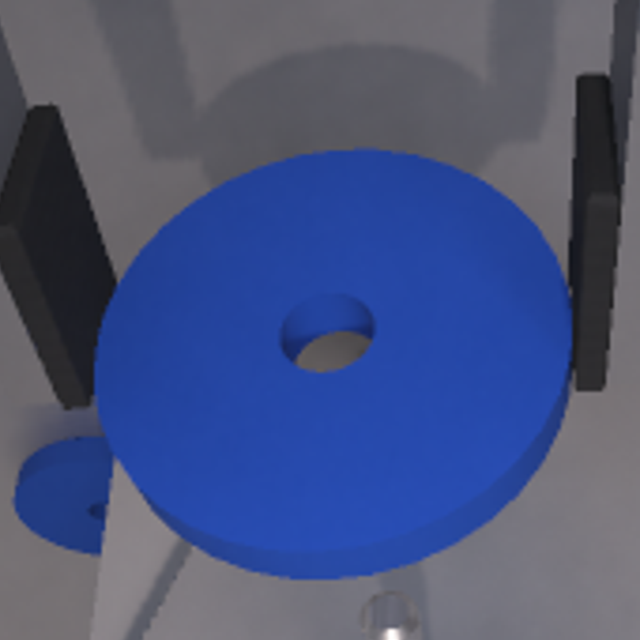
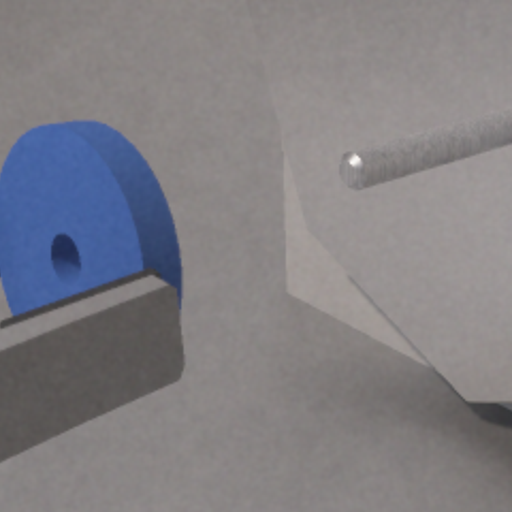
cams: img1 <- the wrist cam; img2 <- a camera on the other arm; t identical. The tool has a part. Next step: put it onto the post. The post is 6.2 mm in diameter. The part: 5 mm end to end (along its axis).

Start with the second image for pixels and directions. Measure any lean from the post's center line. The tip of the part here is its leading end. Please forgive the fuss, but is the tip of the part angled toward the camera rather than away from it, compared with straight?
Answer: No
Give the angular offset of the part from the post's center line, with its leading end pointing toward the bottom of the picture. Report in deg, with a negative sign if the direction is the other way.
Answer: 4
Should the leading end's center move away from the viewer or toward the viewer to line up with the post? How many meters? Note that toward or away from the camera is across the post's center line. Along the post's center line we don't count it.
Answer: 0.000 m
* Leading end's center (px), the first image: [338, 369]
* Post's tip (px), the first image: [388, 612]
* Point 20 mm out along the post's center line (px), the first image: [366, 513]
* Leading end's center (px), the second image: [104, 251]
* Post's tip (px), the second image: [347, 172]
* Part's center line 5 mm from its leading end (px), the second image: [69, 258]
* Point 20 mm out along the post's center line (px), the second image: [233, 205]
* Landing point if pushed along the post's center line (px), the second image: [347, 180]
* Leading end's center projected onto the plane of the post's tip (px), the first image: [388, 602]
